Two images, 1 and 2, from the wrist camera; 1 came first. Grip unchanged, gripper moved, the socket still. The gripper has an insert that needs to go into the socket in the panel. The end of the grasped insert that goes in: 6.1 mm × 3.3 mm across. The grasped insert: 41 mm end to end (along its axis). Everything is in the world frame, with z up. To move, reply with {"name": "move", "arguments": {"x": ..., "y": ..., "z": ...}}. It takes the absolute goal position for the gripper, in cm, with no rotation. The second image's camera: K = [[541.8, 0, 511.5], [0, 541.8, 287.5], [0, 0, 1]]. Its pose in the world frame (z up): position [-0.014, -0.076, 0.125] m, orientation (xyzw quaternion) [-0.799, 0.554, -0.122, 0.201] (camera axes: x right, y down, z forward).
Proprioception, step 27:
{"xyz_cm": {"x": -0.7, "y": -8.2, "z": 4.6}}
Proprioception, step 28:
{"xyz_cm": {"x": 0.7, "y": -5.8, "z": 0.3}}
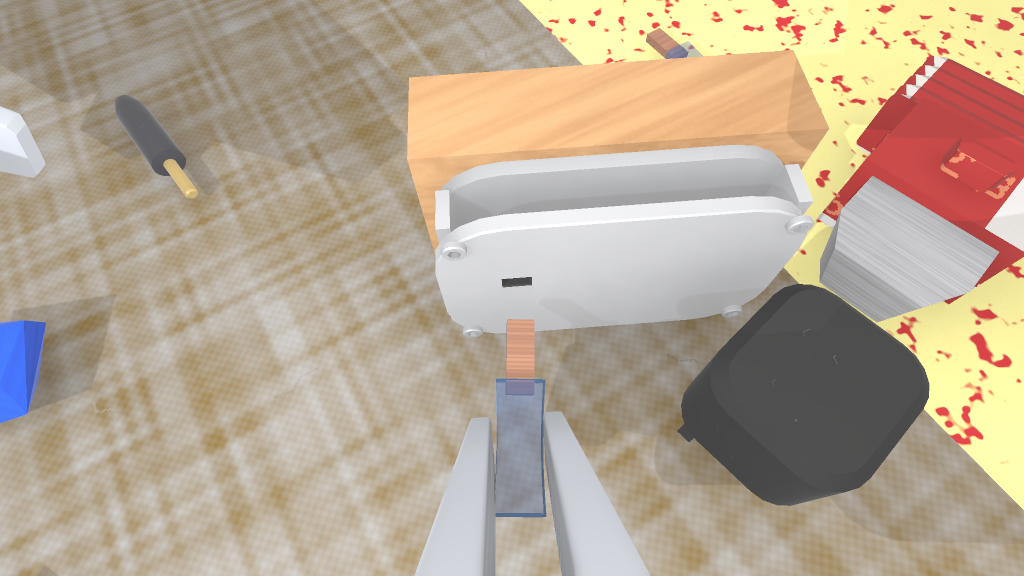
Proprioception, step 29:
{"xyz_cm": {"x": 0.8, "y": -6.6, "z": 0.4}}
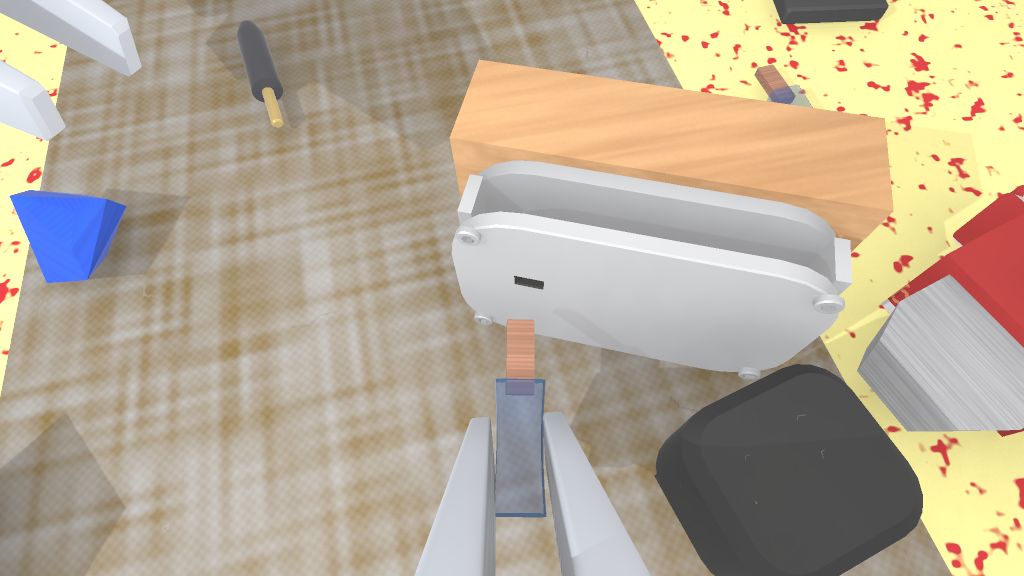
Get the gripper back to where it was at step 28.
{"name": "move", "arguments": {"x": 0.7, "y": -5.8, "z": 0.3}}
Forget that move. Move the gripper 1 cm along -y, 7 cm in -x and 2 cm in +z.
{"name": "move", "arguments": {"x": -6.2, "y": -7.6, "z": 2.4}}
